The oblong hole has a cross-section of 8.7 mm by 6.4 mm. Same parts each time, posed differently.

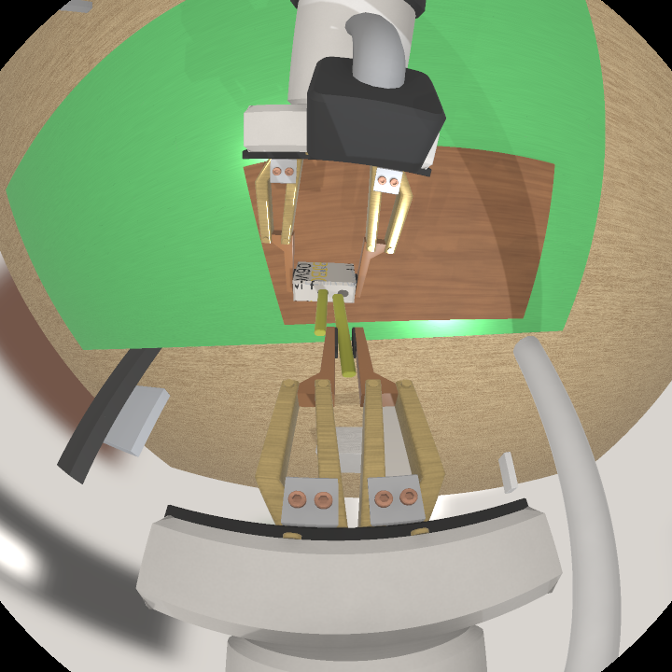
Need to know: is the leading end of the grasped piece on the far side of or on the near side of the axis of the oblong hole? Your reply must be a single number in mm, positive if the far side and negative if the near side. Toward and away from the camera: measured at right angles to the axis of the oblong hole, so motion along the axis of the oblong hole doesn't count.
-11
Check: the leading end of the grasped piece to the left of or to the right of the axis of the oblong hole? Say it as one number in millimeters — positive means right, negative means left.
-4
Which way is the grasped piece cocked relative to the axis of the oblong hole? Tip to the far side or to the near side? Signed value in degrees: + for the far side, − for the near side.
-6
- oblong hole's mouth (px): (343, 293)
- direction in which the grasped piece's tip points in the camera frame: [-0.09, -0.73, 0.68]

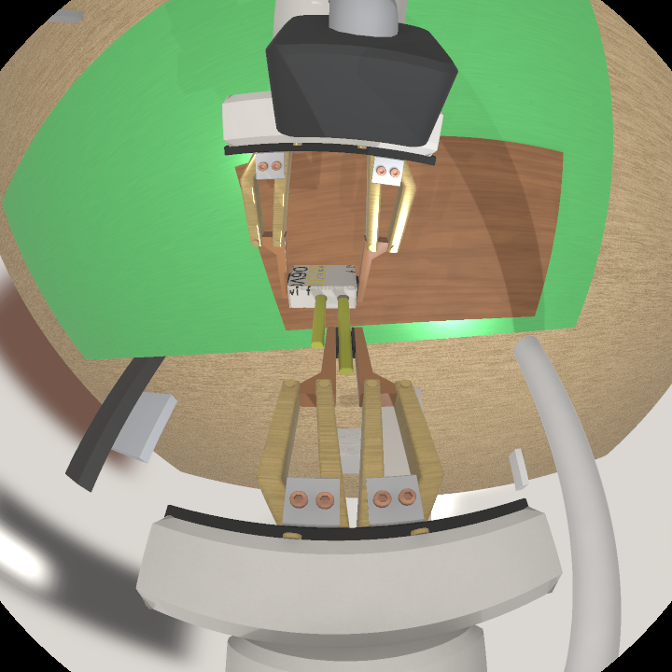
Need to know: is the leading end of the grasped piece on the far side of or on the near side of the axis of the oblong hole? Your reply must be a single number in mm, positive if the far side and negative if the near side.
0
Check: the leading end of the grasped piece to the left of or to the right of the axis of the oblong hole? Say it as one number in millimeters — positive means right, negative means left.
0
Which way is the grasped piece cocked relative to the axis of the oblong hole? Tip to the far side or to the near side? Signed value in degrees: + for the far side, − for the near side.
0
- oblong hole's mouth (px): (343, 298)
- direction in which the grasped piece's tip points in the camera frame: [0.00, -0.66, 0.75]

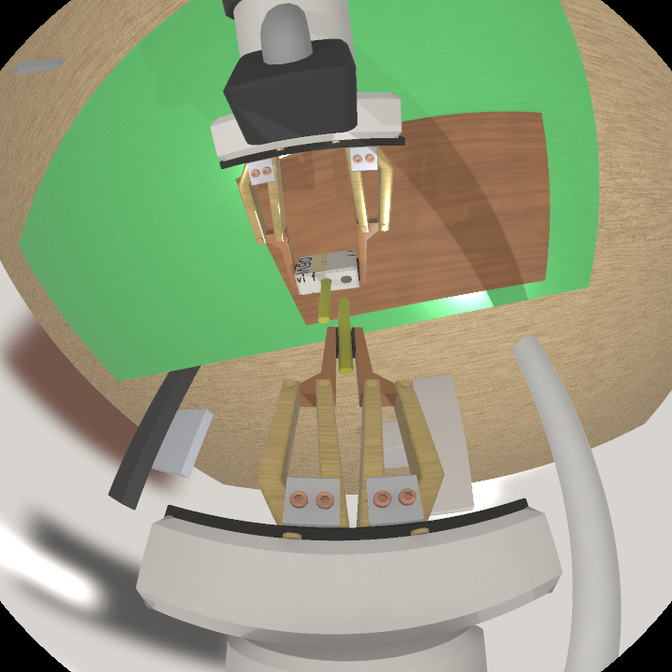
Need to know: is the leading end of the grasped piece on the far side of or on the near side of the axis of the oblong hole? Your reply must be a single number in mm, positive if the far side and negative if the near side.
+3
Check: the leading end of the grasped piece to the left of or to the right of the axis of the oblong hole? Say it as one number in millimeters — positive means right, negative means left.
-3
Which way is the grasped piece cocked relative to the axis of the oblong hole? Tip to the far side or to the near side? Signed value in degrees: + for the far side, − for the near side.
0
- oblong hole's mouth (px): (346, 279)
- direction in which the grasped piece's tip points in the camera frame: [0.00, -0.66, 0.75]
